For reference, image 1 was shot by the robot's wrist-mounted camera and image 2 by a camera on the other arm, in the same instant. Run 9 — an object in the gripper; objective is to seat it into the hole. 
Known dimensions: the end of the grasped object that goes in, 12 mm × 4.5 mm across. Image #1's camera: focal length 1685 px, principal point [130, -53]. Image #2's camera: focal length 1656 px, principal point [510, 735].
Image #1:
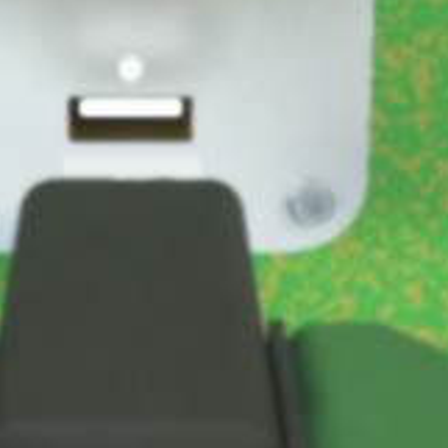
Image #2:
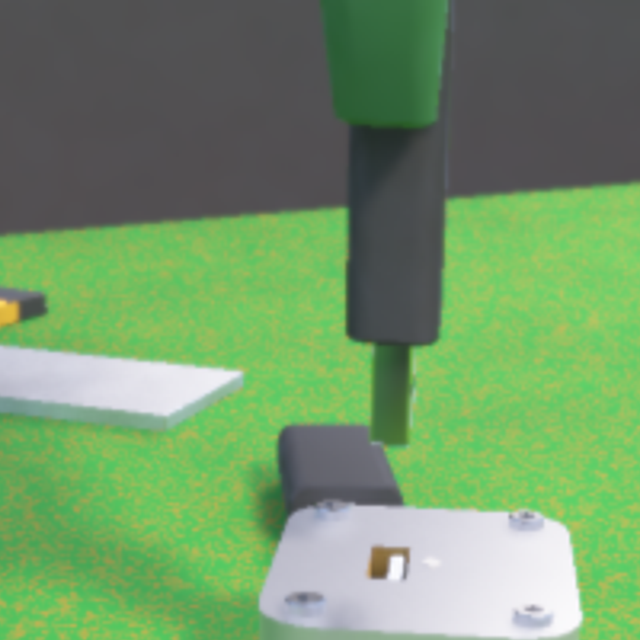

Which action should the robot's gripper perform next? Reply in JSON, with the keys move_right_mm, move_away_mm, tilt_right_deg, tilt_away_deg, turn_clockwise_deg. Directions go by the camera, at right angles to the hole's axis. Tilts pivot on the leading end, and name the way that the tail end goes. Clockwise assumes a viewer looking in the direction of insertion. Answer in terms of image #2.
{"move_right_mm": 0.1, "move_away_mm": 0.1, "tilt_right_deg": 0, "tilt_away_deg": 0, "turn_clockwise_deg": 0}
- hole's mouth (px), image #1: [130, 119]
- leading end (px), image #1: [132, 180]
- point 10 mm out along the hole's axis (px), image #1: [130, 155]
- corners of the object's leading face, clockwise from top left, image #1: [63, 156], [200, 156], [199, 204], [64, 204]
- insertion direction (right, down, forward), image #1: [0.00, -0.23, 0.97]
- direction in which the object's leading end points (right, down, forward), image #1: [0.00, -0.23, 0.97]
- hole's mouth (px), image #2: [388, 562]
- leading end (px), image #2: [391, 433]
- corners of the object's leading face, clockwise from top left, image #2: [375, 420], [413, 422], [408, 447], [369, 445]
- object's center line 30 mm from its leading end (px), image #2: [399, 166]
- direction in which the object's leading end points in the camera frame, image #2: [-0.06, 0.91, 0.41]
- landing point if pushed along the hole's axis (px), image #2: [388, 562]
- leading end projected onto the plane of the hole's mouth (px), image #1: [131, 119]
